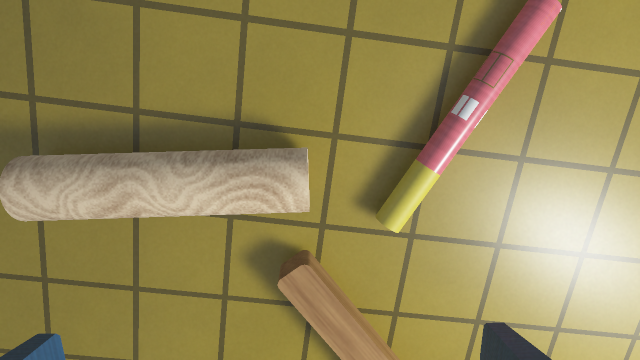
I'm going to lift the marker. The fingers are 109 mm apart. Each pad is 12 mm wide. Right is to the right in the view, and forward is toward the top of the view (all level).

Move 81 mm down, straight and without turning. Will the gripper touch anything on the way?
No

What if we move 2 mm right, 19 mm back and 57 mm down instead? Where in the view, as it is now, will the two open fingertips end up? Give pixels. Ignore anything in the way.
(164, 292) and (422, 287)

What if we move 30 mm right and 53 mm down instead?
(226, 255) and (497, 250)
